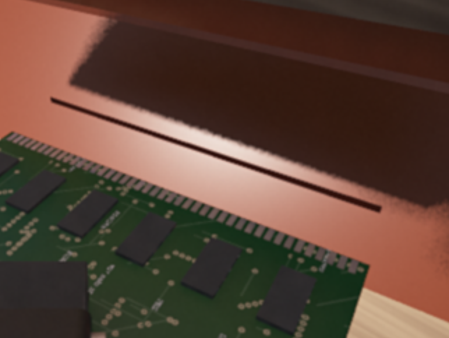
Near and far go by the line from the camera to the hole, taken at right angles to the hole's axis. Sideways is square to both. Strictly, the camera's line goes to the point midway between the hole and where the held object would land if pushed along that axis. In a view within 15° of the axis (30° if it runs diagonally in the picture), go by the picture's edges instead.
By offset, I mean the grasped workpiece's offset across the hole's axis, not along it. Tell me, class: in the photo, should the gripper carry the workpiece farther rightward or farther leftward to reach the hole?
It should carry it farther leftward.
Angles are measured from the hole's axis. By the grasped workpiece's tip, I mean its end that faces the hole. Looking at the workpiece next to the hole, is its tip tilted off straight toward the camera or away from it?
Its tip is tilted off away from the camera.
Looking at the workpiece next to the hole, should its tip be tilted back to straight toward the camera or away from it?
Its tip should be tilted back toward the camera.
